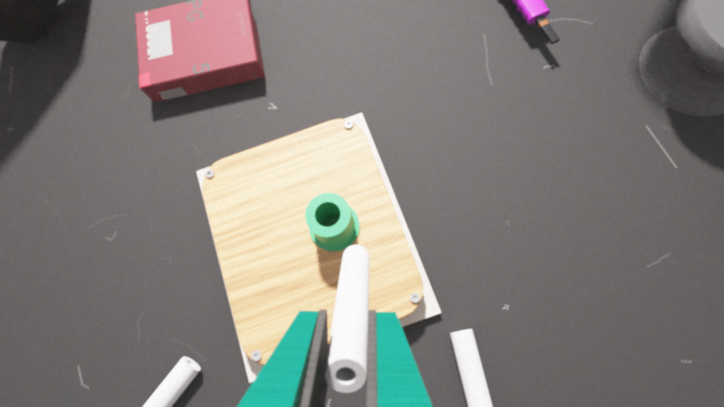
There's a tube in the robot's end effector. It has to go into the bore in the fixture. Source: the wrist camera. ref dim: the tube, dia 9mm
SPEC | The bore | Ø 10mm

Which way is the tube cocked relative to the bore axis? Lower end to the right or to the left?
left

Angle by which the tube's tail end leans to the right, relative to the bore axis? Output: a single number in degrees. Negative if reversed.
2

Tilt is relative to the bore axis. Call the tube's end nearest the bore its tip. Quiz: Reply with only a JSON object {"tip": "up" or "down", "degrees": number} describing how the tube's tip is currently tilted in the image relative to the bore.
{"tip": "up", "degrees": 34}

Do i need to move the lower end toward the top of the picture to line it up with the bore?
yes

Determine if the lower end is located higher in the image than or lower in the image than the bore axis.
lower

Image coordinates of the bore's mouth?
(327, 214)

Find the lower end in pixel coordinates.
(356, 257)

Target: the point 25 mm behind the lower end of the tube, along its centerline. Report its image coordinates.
(353, 294)

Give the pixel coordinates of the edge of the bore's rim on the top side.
(327, 201)

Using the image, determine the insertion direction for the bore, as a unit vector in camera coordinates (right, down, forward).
[0.08, 0.29, 0.95]

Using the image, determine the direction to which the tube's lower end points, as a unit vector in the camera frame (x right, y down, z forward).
[0.03, -0.30, 0.95]

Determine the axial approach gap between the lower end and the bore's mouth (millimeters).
13.9 mm

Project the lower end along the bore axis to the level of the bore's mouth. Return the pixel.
(359, 263)

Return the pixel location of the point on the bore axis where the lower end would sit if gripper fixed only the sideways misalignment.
(321, 203)

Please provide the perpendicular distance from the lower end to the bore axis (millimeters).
22.7 mm
